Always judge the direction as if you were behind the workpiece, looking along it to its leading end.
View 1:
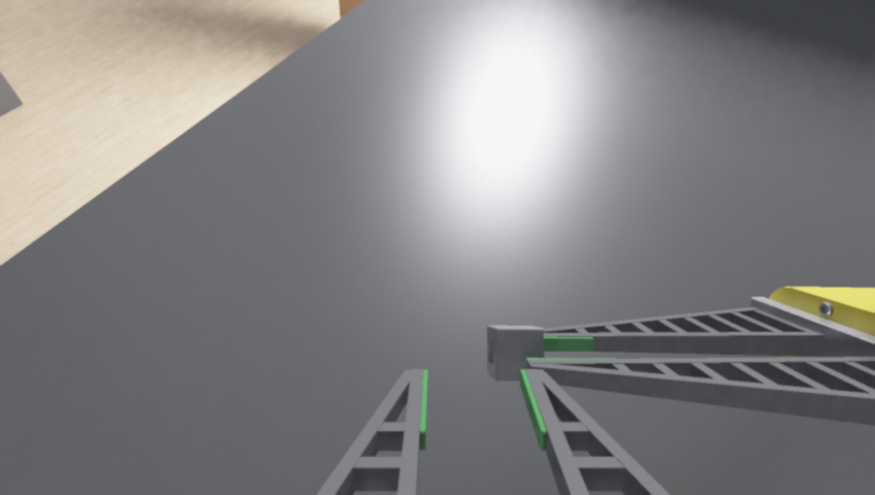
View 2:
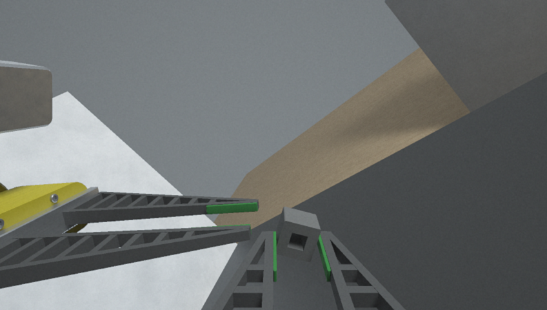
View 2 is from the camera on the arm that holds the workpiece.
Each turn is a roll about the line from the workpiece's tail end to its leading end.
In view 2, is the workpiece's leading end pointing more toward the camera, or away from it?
away
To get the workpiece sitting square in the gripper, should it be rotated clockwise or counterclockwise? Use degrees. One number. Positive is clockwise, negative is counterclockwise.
-16
